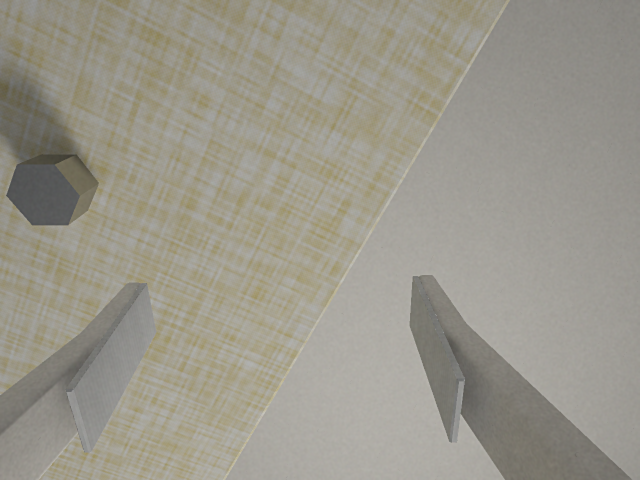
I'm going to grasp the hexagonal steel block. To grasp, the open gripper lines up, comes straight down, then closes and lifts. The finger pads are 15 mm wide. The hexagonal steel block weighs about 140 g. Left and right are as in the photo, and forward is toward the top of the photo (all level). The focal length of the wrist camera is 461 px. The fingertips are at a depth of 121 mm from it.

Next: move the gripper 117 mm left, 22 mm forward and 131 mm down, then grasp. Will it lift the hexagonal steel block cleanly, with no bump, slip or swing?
No
